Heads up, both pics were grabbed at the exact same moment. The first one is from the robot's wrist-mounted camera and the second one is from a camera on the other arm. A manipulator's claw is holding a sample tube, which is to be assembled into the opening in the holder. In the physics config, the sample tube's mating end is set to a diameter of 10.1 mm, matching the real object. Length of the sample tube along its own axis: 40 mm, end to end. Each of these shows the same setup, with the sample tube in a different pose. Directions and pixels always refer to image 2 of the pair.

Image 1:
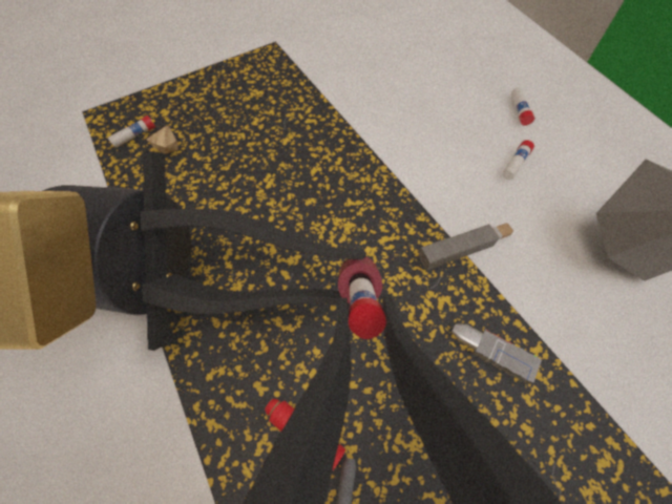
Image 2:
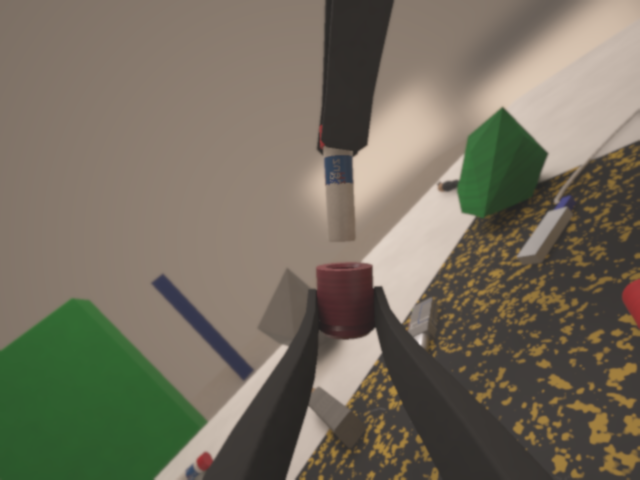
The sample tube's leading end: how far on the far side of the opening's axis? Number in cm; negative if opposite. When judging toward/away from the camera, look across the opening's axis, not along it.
-0.01

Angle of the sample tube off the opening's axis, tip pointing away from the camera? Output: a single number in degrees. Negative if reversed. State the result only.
-0.4
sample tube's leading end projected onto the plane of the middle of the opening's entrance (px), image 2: (343, 266)

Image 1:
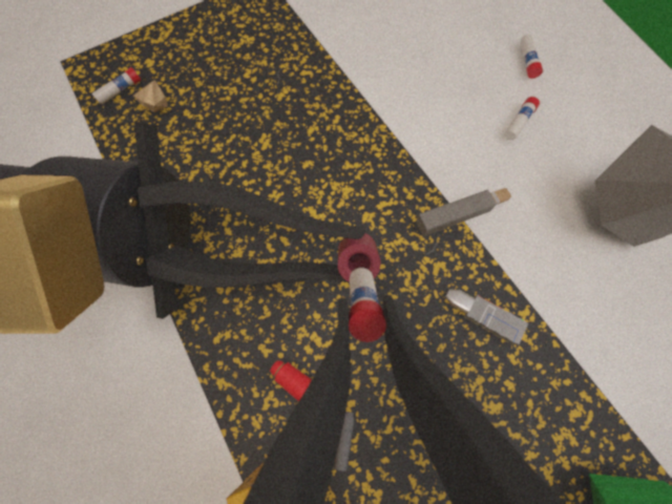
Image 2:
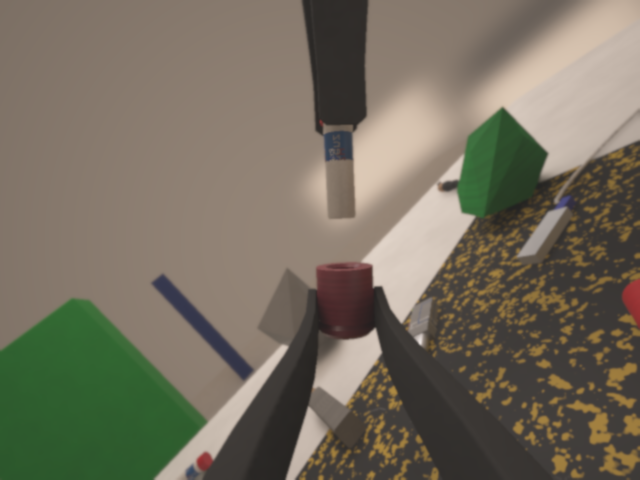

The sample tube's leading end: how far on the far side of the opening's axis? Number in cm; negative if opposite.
0.00

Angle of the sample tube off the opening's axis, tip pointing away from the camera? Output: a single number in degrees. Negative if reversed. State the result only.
0.0
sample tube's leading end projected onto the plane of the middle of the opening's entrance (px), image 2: (343, 266)

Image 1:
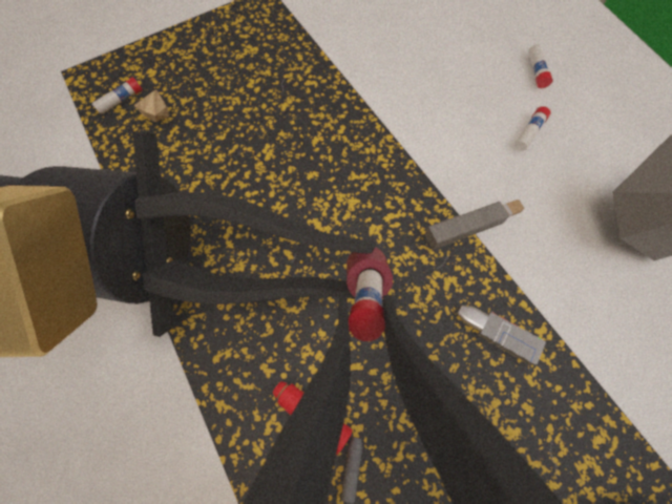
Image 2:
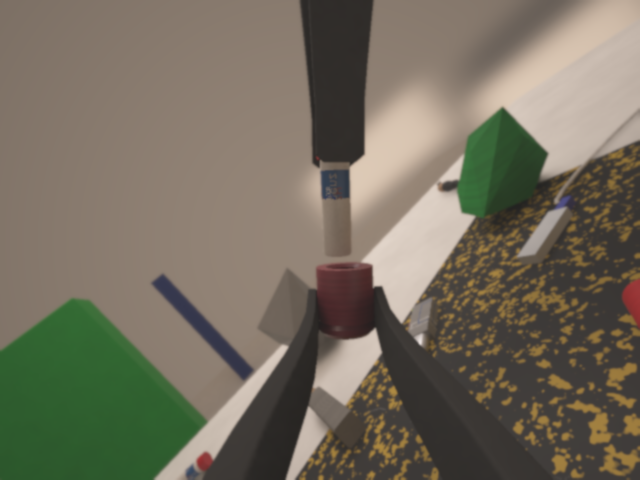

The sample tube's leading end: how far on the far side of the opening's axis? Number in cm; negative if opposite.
-0.05

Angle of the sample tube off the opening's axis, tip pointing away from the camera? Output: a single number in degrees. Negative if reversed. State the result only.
5.9
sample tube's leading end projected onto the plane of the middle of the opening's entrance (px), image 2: (338, 266)

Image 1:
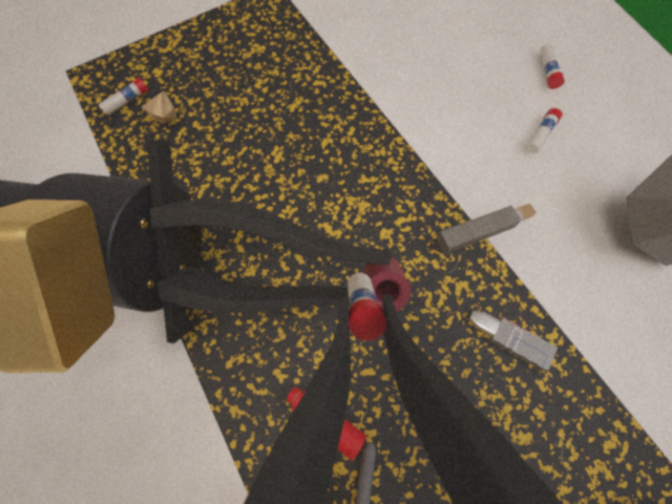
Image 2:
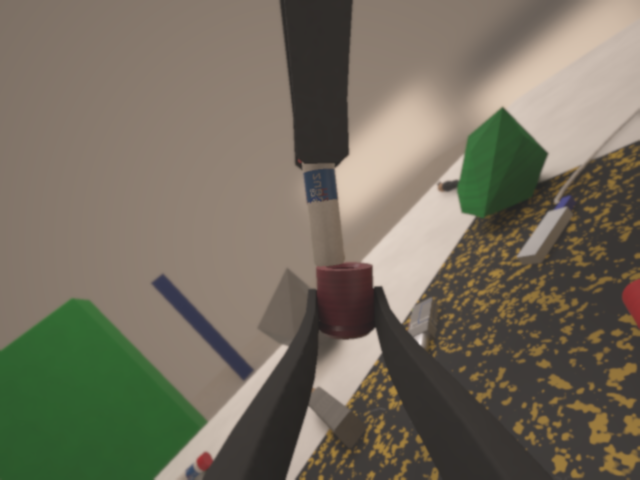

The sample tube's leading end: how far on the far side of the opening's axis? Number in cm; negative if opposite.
-1.34

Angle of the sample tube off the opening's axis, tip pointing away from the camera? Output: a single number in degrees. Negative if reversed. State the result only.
-0.9
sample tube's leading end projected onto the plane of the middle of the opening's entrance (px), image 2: (330, 272)
